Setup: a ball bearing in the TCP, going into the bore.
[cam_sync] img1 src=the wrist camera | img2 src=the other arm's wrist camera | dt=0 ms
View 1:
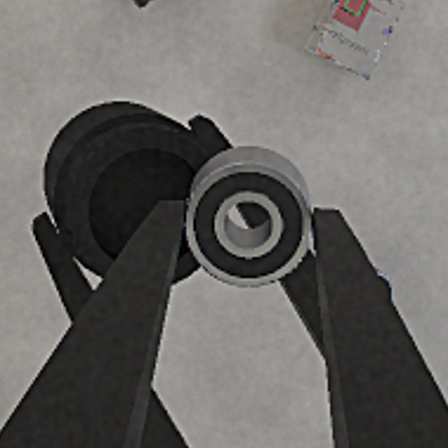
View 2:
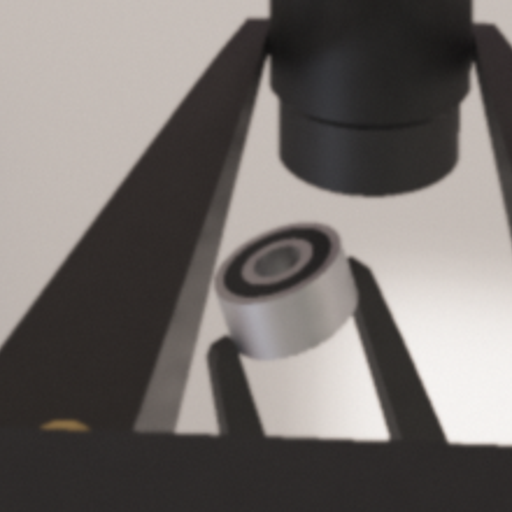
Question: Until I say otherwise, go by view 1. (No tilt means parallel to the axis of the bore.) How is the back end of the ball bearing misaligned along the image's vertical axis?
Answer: Tilted down
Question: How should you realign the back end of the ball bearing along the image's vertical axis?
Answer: Tilt it up
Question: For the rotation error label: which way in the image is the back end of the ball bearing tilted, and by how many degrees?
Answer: Left, 15°
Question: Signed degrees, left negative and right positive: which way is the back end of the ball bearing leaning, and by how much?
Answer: -15°
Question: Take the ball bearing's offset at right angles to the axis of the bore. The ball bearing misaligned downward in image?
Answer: No
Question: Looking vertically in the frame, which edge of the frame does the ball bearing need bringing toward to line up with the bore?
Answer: The bottom edge
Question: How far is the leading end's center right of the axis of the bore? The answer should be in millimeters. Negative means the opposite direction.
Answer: 14.4
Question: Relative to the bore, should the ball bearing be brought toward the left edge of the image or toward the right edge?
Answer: It should be brought toward the left edge.
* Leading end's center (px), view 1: (249, 206)
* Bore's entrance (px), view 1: (148, 208)
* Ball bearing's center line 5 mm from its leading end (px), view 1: (248, 216)
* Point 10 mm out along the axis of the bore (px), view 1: (157, 218)
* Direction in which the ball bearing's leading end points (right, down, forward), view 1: [0.03, -0.10, 0.99]
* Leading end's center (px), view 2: (277, 261)
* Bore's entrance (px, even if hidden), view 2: (368, 151)
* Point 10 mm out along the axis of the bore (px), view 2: (367, 212)
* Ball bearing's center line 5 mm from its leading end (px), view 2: (286, 290)
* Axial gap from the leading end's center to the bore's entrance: 15.2 mm
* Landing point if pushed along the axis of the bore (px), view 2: (278, 166)
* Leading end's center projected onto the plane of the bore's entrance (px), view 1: (228, 192)
